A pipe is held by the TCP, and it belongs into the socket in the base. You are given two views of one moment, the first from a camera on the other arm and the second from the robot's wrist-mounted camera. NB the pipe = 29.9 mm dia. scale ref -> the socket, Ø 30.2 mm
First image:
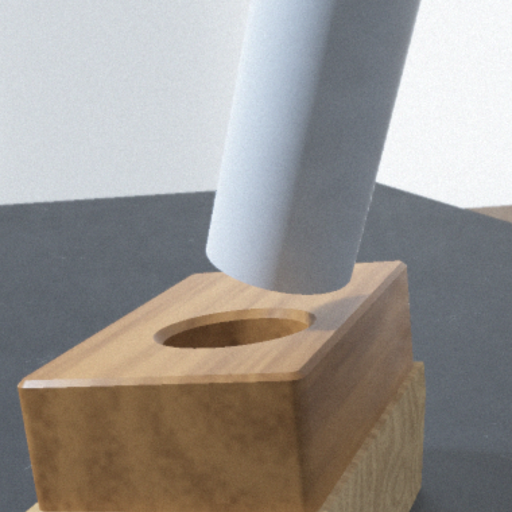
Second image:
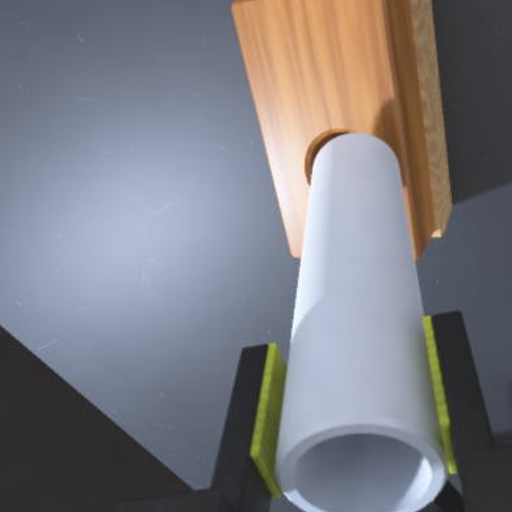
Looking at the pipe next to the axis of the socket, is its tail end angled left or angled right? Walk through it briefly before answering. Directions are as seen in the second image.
Leading end at x=356, y=174
50 mm back along its center line: x=357, y=255
If it were straight, that would be at x=290, y=237
The difference has a component of 62.5 px right
At about 3.44 px/mm, that's 62.5 / 3.44 = 18.2 mm
Its tail end leans asin(18.2 / 50) = 21° that way, so its leading end points left
So: right
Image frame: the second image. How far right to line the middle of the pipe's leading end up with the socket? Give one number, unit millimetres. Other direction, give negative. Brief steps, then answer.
Leading end at x=356, y=174, socket at x=345, y=172
Gap along the axis ≈ 12.3 mm
Pushed straight in, it lands at x=368, y=162
Its miss has a component of 23.1 px right
Scale that way ≈ 2.58 px/mm
Offset = 23.1 / 2.58 = 9.0 mm
So: -9.0
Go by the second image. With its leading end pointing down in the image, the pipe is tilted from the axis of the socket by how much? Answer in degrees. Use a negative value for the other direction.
-4
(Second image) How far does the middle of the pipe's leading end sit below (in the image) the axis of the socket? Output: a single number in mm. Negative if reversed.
-5.4
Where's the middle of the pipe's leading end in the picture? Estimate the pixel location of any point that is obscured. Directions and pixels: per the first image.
x=279, y=261
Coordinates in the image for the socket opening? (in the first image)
x=234, y=327
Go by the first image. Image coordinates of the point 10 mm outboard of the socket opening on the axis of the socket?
x=228, y=279
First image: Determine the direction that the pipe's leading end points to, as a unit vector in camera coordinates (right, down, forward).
[-0.15, 0.82, 0.55]
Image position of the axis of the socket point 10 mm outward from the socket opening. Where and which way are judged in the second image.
x=334, y=182
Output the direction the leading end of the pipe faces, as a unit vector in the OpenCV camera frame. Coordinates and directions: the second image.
[-0.01, -0.55, 0.83]
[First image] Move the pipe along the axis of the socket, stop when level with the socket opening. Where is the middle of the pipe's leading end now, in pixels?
x=285, y=320
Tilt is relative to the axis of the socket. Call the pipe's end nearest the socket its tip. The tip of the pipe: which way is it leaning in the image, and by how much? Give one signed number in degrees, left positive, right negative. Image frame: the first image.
16°
